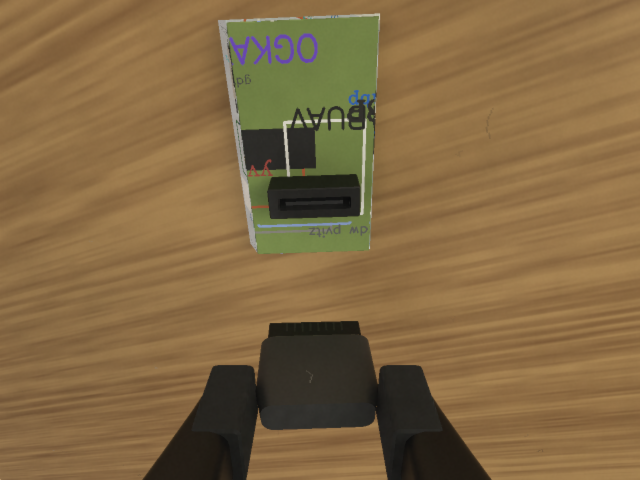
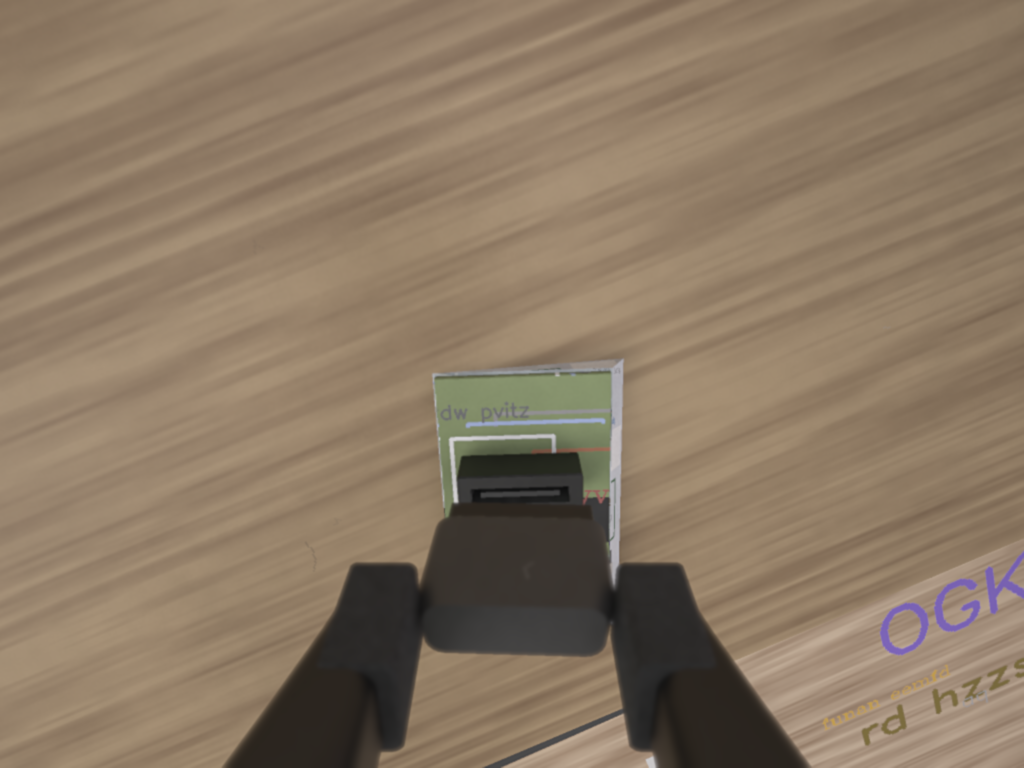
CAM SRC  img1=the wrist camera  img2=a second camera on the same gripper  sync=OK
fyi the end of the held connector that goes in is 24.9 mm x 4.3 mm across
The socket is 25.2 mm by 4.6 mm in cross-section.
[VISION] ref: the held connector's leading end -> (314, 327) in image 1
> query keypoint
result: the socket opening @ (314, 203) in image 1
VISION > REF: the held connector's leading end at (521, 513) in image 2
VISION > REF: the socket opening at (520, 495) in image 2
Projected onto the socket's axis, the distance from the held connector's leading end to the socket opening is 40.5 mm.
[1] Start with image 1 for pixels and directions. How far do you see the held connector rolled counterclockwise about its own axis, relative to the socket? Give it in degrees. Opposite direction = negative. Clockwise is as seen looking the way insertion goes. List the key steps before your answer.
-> Across its leading end, its midline runs from (269, 328) to (358, 326)
Matched to the socket, that would run from (269, 329) to (358, 324)
So it's rolled about 2° clockwise
So: -2

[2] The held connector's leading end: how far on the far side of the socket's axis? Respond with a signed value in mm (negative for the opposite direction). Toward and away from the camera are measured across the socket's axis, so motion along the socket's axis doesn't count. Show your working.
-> Image 1: leading end at (314, 327), socket at (314, 203)
Image 2: leading end at (521, 513), socket at (520, 495)
Let g be the gap along the axis, d the offset away from image 1's camera, and s the offset to the right in image 1
s ≈ 0.1 mm
In image 1 it looks 34.5 mm out along the axis: 0.41 g + 0.91 d = 34.5
In image 2 it looks 3.1 mm out along the axis: 0.49 g - 0.87 d - 0.01 s = 3.1
Solving: g = 40.9 mm, d = 19.5 mm
So: 19.5

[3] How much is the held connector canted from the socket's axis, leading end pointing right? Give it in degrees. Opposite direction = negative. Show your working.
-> Leading end at (314, 327)
20 mm back along its center line: (316, 384)
If it were straight, that would be at (313, 385)
The difference has a component of 2.9 px right
At about 4.22 px/mm, that's 2.9 / 4.22 = 0.7 mm
Its tail end leans asin(0.7 / 20) = 2° that way, so its leading end points left
So: -2
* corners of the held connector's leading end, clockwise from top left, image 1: (269, 322), (358, 320), (357, 331), (270, 334)
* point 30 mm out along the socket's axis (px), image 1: (314, 248)
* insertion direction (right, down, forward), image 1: [0.00, -0.52, 0.85]
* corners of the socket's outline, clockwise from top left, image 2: (469, 488), (570, 486), (570, 502), (471, 505)
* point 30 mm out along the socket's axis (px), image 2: (520, 569)
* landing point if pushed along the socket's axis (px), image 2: (520, 424)
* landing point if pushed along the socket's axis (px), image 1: (314, 251)
